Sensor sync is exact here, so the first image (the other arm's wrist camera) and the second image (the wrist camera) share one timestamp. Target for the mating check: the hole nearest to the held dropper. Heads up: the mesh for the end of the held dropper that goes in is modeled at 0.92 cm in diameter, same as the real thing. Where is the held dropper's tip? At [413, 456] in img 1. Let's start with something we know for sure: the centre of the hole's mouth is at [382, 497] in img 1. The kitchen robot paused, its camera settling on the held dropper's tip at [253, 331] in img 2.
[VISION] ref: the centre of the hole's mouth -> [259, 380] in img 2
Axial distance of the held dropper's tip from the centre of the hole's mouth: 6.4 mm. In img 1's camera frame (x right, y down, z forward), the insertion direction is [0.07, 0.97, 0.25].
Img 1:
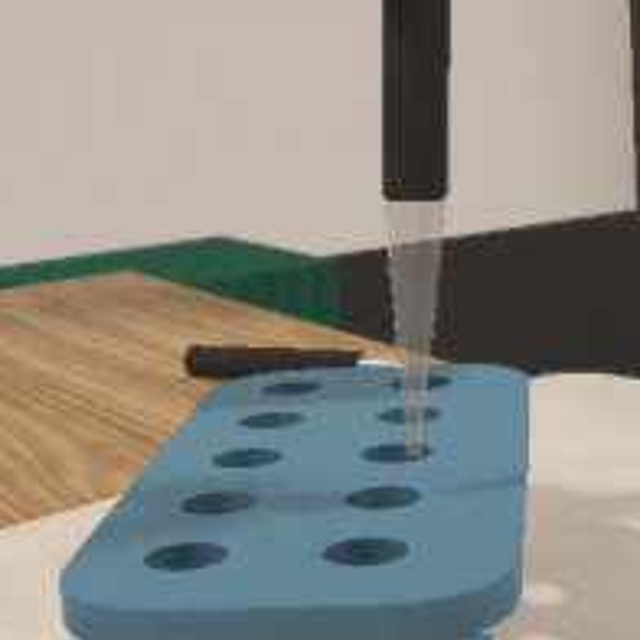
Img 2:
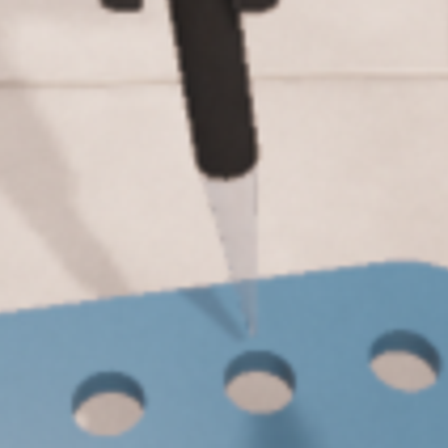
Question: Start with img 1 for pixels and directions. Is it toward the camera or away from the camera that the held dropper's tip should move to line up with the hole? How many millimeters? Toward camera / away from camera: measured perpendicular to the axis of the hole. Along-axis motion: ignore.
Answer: away, 0.3 mm
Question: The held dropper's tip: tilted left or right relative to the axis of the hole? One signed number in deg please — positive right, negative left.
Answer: -4
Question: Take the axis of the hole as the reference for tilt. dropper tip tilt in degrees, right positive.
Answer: -4
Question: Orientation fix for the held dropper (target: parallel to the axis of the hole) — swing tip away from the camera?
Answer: yes
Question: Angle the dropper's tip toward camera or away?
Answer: away
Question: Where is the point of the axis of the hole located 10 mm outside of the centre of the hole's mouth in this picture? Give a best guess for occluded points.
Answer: [378, 435]
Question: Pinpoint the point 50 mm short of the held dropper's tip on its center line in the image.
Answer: [415, 124]
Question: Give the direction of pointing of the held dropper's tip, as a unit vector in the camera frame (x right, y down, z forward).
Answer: [0.00, 0.99, 0.14]
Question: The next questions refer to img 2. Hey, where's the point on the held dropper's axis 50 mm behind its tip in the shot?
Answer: [218, 104]
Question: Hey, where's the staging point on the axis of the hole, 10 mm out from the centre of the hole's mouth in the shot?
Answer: [261, 342]
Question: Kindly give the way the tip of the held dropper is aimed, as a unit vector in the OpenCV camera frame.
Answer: [0.13, 0.83, 0.55]
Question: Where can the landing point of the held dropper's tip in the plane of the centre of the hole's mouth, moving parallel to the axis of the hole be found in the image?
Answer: [252, 355]
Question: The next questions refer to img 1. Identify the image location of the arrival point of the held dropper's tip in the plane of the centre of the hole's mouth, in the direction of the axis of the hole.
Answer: [416, 496]
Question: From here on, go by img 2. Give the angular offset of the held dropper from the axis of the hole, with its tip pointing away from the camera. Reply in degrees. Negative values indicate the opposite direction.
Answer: -1
